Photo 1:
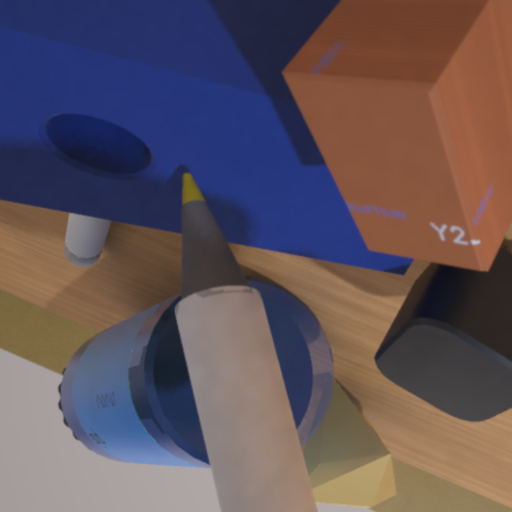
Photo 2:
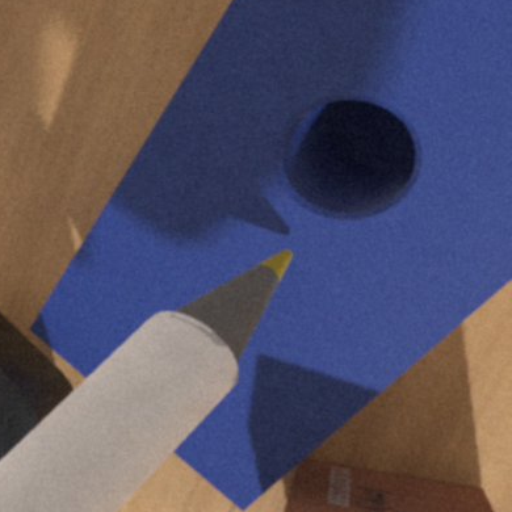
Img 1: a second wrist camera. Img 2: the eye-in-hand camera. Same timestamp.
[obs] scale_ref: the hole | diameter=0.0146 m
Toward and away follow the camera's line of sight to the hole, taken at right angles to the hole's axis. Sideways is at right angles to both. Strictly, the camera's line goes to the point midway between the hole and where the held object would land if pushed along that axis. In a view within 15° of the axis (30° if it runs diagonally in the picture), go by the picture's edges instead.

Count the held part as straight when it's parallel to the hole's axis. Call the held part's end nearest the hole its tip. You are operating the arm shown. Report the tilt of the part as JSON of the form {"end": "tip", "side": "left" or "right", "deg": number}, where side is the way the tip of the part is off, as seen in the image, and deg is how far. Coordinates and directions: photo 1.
{"end": "tip", "side": "left", "deg": 20}

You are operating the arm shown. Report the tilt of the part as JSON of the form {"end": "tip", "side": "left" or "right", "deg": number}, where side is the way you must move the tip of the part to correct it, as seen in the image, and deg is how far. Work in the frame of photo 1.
{"end": "tip", "side": "right", "deg": 20}

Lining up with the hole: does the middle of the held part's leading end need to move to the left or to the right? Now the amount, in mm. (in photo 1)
12 mm left
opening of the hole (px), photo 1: (99, 149)
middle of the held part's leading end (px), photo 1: (187, 175)
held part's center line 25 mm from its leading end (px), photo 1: (223, 321)
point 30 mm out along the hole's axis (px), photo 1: (49, 327)
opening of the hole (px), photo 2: (343, 158)
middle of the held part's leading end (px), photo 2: (288, 253)
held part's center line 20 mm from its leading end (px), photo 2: (200, 342)
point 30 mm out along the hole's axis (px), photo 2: (256, 230)
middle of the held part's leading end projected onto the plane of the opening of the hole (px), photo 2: (295, 246)
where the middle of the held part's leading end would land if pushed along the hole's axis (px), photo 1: (190, 160)
